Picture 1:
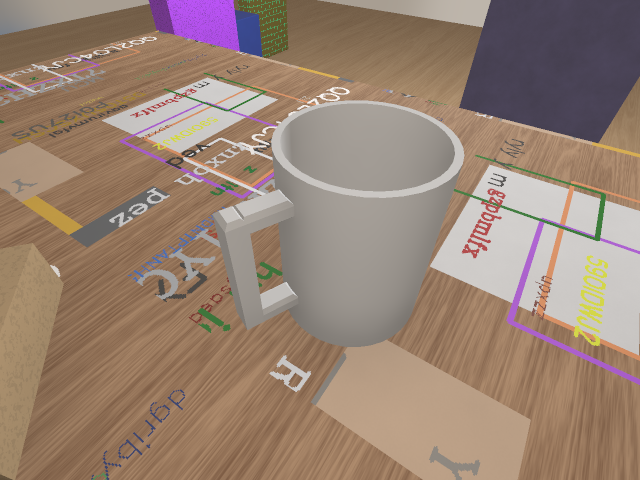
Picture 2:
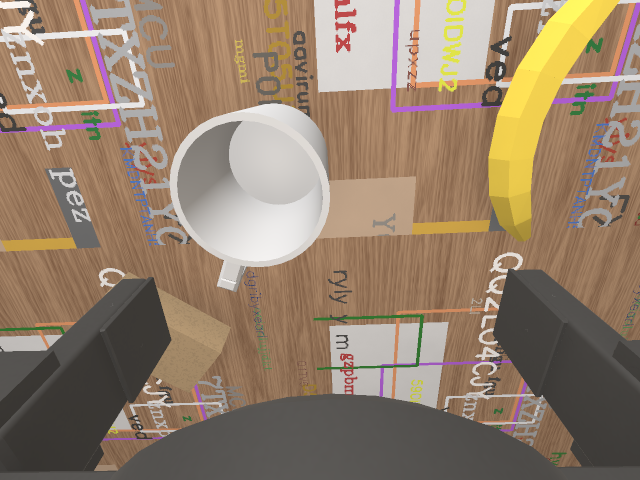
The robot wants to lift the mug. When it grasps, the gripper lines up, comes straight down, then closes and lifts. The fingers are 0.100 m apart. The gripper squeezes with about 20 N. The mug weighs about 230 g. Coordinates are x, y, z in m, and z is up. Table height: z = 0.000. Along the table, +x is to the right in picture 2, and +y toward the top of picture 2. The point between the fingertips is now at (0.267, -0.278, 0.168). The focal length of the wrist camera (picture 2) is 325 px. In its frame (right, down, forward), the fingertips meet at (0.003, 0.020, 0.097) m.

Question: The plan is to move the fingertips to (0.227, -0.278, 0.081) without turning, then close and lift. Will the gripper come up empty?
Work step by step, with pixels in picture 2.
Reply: Open fingertips: (162, 210) and (346, 205)
Their height above the table: 0.081 m
Way in: clear.
The fingers overlap it by 0.016 m from their tips.
Width at the pads: 0.075 m
Once gripped, the pads press on it head-on.
Weight: about 230 g
Center of mass: (265, 180), 0.004 m horizontally from the middle of where it's gripped
The pads can hold that.
Answer: No

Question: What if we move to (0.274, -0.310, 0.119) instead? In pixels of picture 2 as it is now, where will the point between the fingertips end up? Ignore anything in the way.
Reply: (343, 298)

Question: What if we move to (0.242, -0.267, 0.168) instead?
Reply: (244, 271)

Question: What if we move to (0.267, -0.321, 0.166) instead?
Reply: (327, 401)

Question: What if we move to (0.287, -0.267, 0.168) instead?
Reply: (402, 273)

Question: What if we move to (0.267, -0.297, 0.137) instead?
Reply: (327, 296)

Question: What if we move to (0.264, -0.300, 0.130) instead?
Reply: (321, 293)

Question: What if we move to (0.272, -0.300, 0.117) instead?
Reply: (338, 277)

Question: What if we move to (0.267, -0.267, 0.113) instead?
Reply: (327, 209)
